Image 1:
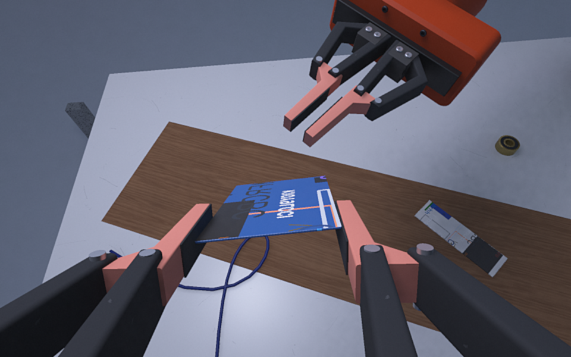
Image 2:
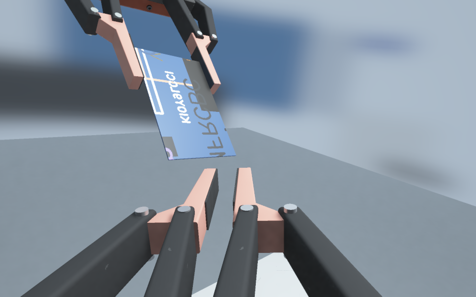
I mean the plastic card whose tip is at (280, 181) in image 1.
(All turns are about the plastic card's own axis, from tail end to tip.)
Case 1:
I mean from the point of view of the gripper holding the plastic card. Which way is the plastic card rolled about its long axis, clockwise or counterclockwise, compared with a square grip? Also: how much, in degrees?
Counterclockwise, 5°
